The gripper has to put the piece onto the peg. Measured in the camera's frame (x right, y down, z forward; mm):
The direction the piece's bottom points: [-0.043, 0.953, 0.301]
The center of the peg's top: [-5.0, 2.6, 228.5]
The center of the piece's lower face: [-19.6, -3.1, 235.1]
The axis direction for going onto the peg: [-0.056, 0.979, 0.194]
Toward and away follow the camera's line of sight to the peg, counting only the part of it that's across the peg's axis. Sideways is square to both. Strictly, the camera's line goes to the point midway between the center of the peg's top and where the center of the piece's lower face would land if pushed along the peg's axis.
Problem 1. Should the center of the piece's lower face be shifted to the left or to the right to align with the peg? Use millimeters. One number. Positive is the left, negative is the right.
-14.5
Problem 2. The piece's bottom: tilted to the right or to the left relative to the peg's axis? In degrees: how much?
1° right
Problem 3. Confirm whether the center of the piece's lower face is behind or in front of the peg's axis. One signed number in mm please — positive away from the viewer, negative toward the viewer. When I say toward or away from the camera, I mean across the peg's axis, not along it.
+8.2
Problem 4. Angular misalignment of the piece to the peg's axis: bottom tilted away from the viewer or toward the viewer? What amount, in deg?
6° away
